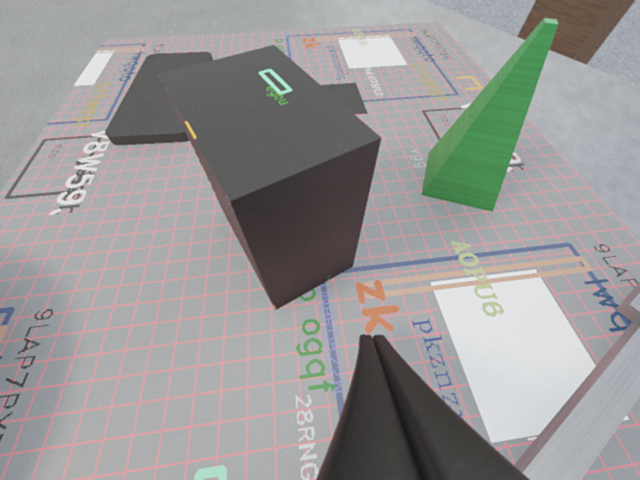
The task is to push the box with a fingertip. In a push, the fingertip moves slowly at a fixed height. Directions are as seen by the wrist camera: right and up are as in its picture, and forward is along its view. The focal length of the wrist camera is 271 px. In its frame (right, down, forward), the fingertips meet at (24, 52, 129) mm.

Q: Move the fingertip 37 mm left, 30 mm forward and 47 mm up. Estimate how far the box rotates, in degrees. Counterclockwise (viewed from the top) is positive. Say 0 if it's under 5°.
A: 0
